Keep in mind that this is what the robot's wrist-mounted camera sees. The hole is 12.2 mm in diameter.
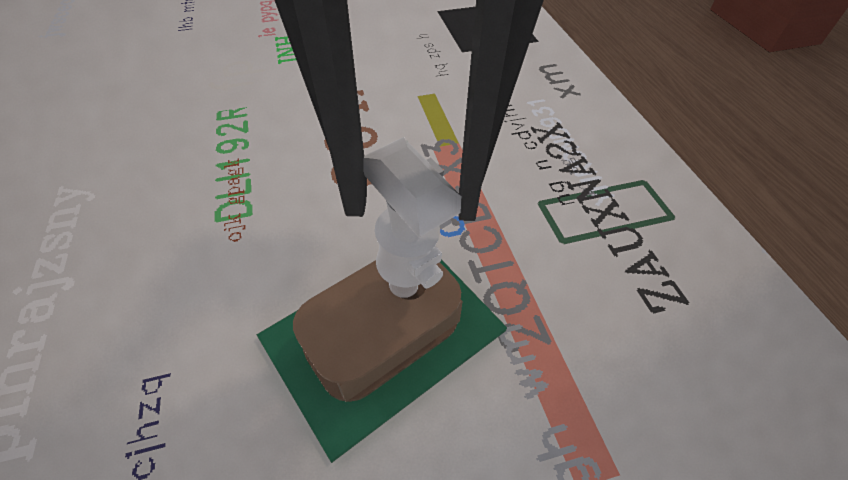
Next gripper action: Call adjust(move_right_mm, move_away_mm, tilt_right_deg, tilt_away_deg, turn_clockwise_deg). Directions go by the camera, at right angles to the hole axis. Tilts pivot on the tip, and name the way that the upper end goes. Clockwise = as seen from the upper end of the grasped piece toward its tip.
adjust(2.2, 0.2, -3, 5, 0)
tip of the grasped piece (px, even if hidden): (403, 285)
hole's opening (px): (409, 285)
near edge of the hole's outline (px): (410, 299)
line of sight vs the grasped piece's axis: 28°
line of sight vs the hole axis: 32°
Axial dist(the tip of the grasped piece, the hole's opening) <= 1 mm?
yes
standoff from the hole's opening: 0.7 mm
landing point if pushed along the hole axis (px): (403, 286)
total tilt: 6°
